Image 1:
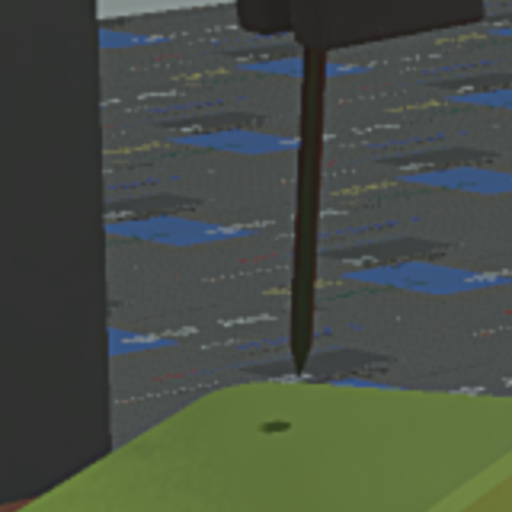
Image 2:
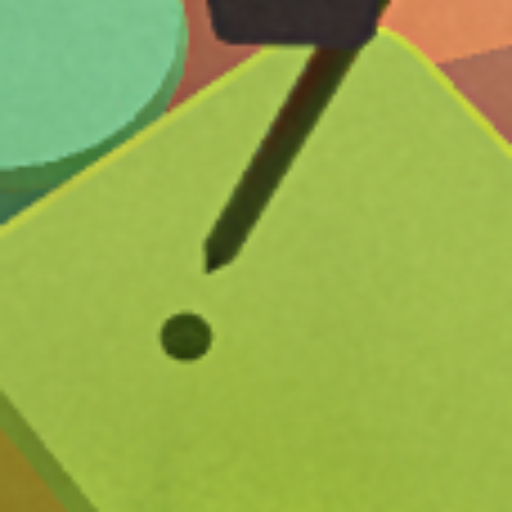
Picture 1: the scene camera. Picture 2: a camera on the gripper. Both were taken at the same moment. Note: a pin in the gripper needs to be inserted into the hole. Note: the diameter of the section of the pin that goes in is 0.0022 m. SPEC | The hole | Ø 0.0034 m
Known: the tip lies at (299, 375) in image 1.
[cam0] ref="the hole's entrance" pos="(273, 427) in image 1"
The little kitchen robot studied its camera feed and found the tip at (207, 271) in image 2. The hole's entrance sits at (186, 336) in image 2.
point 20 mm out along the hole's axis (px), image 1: (255, 219)
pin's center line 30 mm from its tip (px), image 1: (313, 82)
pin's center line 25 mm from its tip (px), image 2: (324, 71)
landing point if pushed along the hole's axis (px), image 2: (205, 301)
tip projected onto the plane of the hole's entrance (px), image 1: (303, 424)
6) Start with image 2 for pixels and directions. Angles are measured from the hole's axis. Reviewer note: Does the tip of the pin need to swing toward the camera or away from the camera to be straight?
The tip needs to swing 2.6° away from the camera.
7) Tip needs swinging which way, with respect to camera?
Away from the camera.
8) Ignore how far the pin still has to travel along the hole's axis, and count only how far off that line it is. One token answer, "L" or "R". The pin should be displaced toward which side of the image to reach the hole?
L
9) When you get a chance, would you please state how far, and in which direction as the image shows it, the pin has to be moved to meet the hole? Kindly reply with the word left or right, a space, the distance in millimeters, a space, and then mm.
left 1 mm
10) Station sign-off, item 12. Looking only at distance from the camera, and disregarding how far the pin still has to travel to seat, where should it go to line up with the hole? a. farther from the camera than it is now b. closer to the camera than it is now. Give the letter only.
b
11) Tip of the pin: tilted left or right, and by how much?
Left by 12.9°
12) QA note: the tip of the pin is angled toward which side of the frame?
Left
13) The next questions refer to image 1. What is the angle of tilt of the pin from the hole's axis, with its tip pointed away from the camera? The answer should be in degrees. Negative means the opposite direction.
+11.4
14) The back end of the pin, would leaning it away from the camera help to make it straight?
Yes
